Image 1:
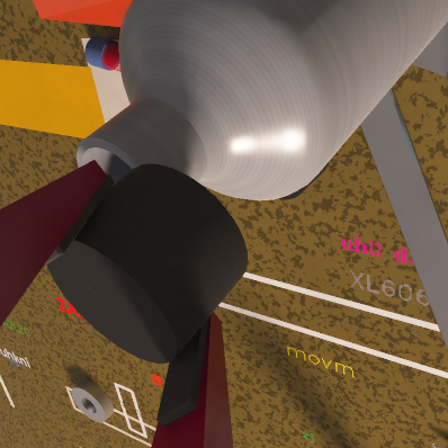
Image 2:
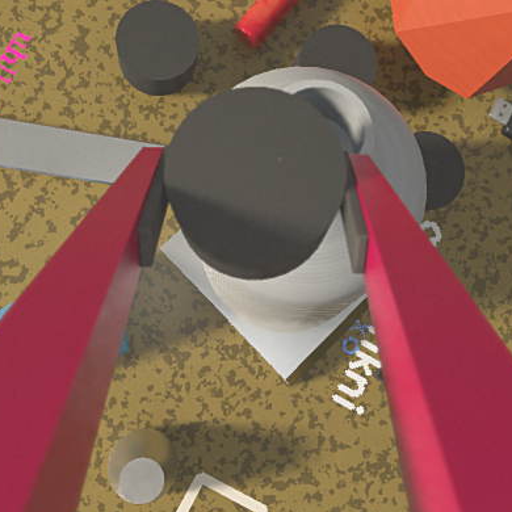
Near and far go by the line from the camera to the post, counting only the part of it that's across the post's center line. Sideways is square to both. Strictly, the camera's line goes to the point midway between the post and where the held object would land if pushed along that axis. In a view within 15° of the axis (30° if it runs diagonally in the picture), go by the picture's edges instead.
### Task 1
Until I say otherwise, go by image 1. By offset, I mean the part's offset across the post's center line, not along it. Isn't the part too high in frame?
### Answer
No
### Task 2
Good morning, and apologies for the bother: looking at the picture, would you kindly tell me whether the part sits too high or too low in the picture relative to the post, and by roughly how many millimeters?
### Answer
Too low, by 13.3 mm
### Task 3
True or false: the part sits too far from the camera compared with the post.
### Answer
False
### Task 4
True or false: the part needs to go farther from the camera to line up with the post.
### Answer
True
